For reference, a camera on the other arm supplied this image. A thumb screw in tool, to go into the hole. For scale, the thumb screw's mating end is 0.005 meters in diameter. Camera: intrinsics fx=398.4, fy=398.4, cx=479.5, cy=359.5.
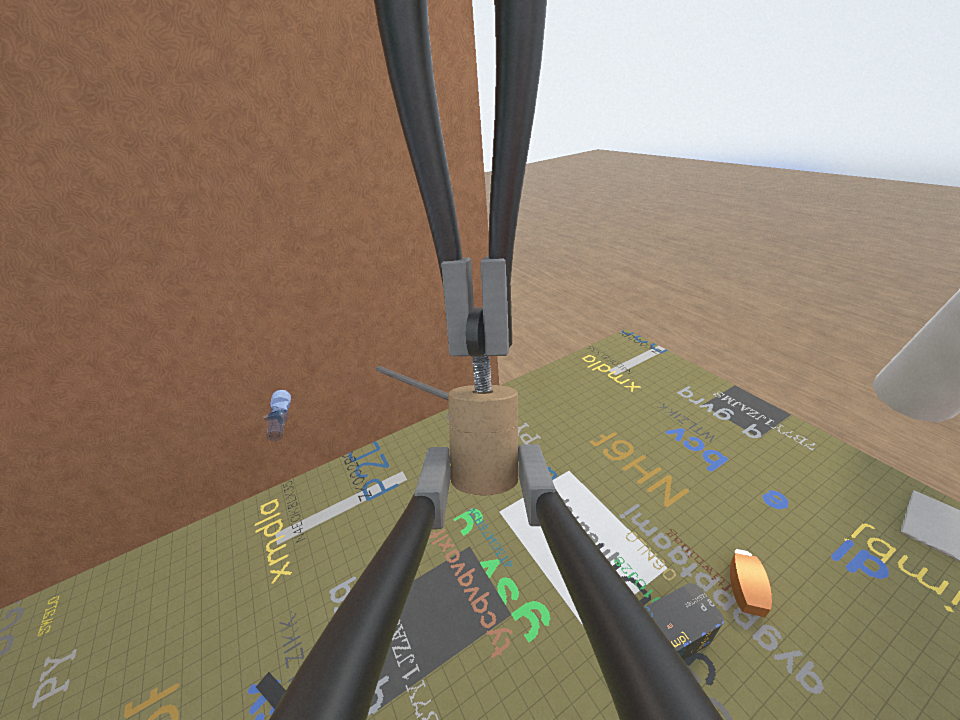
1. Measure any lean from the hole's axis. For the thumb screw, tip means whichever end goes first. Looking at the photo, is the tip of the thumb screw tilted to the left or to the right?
To the right.
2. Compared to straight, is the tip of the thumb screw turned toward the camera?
No
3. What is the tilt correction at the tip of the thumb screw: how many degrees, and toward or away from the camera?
11° toward the camera
